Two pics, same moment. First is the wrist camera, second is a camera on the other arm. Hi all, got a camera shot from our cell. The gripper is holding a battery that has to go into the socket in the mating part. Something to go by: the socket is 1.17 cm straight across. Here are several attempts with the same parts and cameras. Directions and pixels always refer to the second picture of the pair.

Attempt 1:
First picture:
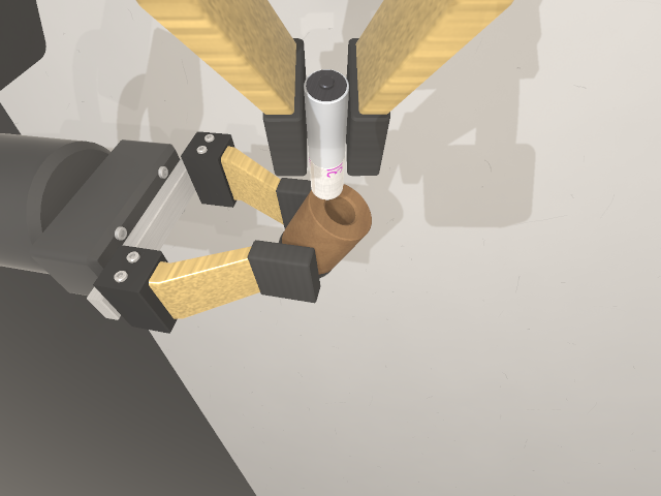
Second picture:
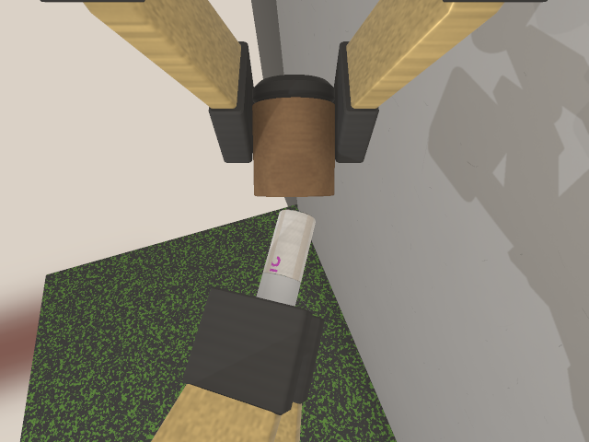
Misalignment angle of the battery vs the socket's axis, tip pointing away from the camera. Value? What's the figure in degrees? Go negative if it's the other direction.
22.5

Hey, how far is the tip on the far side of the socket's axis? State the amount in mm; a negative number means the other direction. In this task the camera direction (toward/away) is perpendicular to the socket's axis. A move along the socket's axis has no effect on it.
-8.5

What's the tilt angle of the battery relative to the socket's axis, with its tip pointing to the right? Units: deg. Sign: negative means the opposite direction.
14.4

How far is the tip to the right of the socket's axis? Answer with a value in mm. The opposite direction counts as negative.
1.0
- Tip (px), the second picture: [297, 216]
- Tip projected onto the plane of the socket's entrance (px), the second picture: [297, 196]

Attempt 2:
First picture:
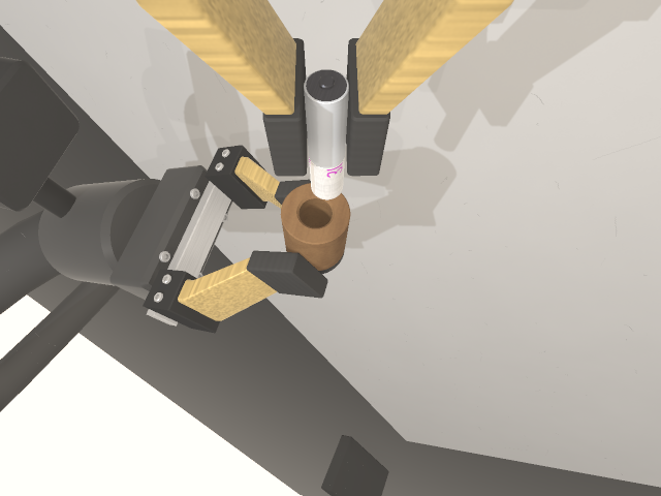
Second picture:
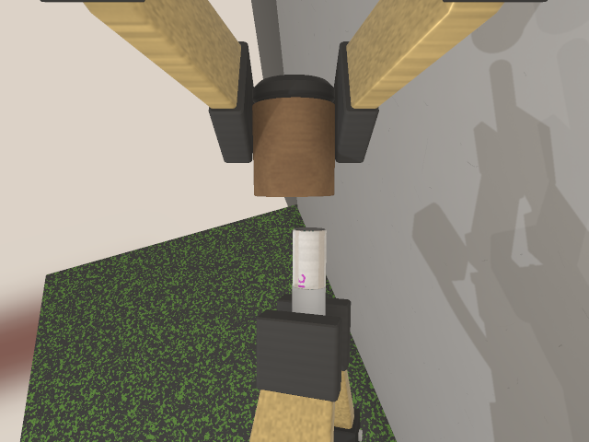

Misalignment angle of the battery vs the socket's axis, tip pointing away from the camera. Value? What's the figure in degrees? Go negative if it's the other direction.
1.6

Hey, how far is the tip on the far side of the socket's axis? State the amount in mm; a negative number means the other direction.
2.6

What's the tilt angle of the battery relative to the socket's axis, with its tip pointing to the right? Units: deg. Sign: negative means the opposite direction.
0.9

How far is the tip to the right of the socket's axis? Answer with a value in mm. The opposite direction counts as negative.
4.7
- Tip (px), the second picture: [309, 228]
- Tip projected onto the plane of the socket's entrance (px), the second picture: [309, 195]
